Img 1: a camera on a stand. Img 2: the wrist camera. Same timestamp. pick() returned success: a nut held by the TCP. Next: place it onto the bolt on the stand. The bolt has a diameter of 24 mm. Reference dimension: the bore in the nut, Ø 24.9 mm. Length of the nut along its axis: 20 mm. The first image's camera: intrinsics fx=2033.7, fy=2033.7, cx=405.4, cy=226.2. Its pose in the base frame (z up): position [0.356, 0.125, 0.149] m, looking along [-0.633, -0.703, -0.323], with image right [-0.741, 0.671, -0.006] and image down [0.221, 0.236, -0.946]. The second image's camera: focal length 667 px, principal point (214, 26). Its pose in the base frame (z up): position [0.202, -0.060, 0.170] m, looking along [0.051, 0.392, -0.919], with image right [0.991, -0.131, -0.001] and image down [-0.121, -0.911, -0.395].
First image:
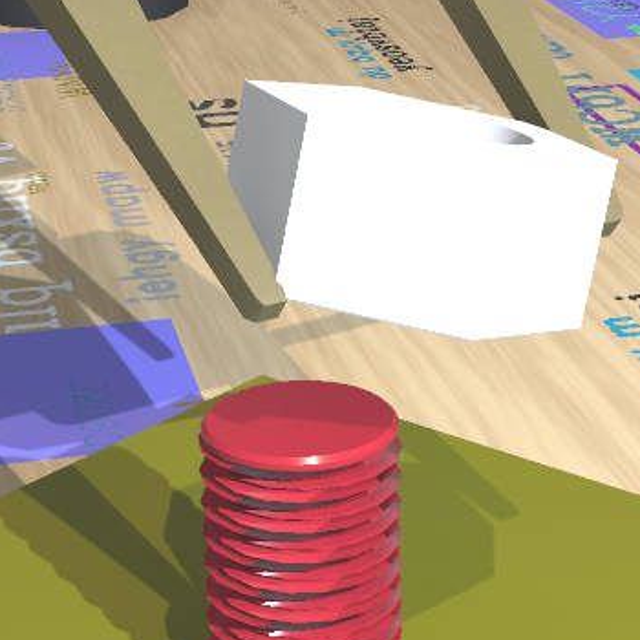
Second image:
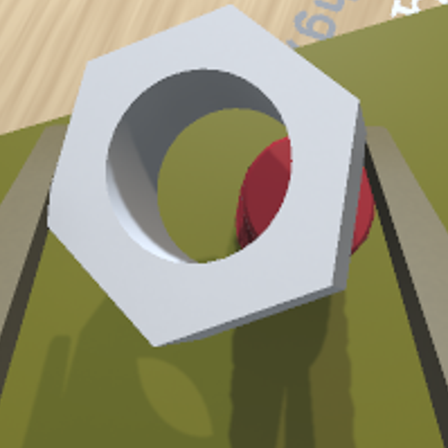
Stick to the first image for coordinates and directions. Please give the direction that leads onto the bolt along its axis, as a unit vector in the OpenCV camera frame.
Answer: [0.01, 0.95, 0.32]

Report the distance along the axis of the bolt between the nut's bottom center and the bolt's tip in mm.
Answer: 12.9 mm

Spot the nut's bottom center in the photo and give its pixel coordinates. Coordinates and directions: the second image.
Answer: (232, 186)

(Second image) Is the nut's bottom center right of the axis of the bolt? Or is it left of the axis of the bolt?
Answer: left

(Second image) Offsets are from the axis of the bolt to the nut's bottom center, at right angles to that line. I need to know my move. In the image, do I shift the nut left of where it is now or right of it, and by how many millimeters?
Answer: Right of it, 13.6 mm

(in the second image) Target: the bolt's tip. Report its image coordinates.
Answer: (308, 198)

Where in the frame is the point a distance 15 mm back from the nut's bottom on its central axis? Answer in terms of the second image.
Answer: (206, 168)

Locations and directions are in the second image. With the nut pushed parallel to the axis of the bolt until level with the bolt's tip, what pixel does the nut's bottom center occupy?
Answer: (230, 199)

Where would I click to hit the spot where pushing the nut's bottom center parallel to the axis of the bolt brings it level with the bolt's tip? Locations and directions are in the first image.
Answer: (395, 389)

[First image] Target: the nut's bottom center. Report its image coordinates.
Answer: (394, 288)

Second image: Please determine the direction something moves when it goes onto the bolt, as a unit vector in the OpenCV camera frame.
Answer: [0.00, 0.40, 0.92]

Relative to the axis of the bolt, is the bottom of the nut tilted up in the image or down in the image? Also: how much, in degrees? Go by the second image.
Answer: up, 1 deg

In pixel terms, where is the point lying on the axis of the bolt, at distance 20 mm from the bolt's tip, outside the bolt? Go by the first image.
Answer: (295, 254)

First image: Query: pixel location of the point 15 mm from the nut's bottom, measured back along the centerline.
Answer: (420, 164)

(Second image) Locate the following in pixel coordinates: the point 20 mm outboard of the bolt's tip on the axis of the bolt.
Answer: (326, 176)

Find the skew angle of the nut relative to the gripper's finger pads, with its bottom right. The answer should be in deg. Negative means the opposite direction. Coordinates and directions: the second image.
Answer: 15

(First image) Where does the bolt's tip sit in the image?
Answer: (299, 417)

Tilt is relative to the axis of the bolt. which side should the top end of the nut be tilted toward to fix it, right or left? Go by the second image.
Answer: right

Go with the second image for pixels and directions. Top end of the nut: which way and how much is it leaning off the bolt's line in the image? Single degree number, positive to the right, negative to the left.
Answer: -15°

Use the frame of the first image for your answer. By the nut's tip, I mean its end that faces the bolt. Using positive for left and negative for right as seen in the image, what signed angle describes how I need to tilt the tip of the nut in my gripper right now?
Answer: -12°

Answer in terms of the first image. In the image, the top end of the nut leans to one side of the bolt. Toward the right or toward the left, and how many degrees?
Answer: Toward the right, 12°
